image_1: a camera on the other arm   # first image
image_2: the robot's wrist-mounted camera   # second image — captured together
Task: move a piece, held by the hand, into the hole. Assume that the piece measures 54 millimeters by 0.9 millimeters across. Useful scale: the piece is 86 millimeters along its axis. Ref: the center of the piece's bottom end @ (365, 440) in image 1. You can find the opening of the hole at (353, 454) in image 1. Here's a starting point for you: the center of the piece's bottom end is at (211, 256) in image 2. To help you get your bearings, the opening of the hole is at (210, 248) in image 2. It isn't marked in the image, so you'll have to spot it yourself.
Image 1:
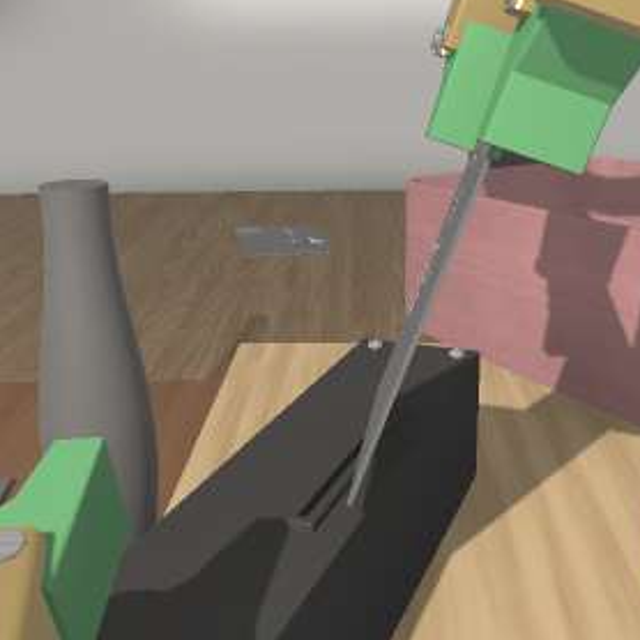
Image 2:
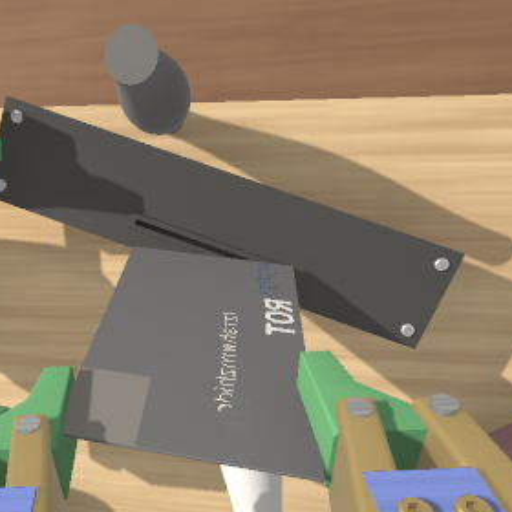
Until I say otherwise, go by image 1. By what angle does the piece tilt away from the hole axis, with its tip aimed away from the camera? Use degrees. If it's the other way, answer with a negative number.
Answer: 4
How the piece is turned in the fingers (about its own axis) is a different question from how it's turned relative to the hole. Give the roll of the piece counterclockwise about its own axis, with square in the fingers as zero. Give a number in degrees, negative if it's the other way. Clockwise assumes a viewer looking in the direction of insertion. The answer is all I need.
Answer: -8
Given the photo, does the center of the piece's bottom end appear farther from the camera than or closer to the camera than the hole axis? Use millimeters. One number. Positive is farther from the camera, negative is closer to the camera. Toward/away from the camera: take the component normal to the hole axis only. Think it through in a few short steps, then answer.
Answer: Tip at (365, 440), hole at (353, 454)
Gap along the axis ≈ 2.9 mm
Pushed straight in, it lands at (365, 453)
Its miss has a component of 0.7 px farther from the camera
Scale that way ≈ 2.09 px/mm
Offset = 0.7 / 2.09 = 0.3 mm
Answer: 0.3
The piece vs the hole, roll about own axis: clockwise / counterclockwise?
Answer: counterclockwise
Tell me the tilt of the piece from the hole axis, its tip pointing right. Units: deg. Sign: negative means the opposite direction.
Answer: -20
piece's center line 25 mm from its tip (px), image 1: (408, 335)
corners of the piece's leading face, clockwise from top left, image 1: (376, 392), (380, 393), (351, 503), (347, 501)
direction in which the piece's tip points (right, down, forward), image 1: [-0.32, 0.88, 0.35]
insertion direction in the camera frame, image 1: [0.01, 0.95, 0.31]
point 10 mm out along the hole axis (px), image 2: (210, 251)
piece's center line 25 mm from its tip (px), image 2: (206, 295)
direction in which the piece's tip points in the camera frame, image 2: [0.18, -0.55, 0.81]
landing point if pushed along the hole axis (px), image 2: (211, 255)
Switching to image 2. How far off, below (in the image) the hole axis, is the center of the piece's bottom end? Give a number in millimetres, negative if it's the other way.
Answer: 2.5
